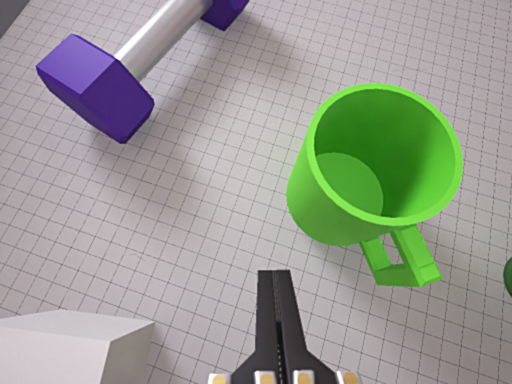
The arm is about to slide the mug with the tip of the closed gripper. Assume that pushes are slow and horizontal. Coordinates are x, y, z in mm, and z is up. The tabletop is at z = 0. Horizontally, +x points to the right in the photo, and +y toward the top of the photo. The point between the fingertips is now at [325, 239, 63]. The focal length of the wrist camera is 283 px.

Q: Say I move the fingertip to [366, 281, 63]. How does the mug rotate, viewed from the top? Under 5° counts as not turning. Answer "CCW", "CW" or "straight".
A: straight
